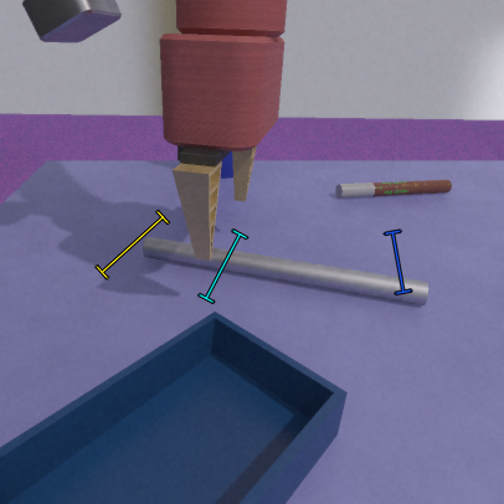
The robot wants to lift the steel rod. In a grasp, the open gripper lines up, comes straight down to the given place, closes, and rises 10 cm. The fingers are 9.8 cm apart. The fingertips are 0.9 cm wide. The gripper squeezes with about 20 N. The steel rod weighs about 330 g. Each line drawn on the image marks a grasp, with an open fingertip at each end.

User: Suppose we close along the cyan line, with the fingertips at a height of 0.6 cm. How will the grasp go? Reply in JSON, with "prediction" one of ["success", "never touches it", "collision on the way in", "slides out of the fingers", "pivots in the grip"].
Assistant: {"prediction": "success"}
